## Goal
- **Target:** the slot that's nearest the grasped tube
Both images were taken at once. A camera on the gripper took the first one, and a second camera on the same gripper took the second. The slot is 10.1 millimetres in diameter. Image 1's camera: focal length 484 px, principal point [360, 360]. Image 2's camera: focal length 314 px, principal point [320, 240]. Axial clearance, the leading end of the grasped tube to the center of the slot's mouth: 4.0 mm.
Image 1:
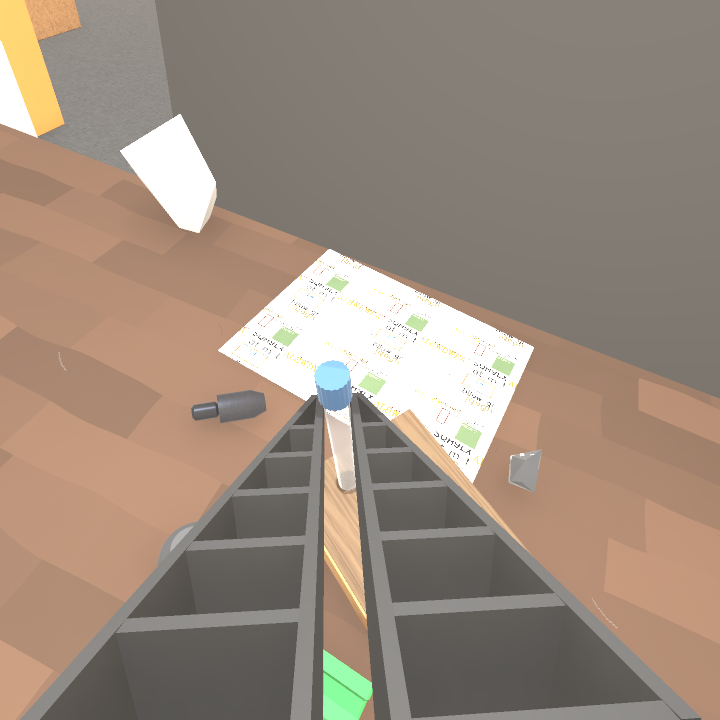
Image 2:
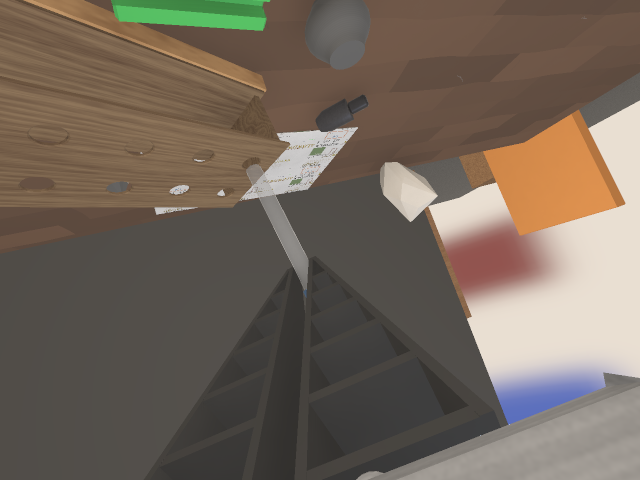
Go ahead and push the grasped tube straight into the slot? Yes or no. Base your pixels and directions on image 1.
No. Tilt the grasped tube's tail end 2 degrees right, pivoting on its leading end. Shift the grasped tube 0.2 cm away from the camera. Then guide it straight in.
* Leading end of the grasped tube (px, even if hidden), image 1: [348, 481]
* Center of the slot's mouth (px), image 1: [348, 481]
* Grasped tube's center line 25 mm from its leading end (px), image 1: [344, 457]
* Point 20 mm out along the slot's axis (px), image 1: [347, 463]
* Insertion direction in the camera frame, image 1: [-0.01, 0.57, 0.82]
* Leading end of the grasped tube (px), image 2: [253, 168]
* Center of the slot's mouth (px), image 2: [251, 163]
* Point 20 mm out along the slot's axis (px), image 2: [265, 195]
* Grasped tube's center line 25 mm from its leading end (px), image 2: [272, 207]
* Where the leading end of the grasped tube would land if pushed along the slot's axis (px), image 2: [250, 162]
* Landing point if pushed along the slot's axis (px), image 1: [348, 485]
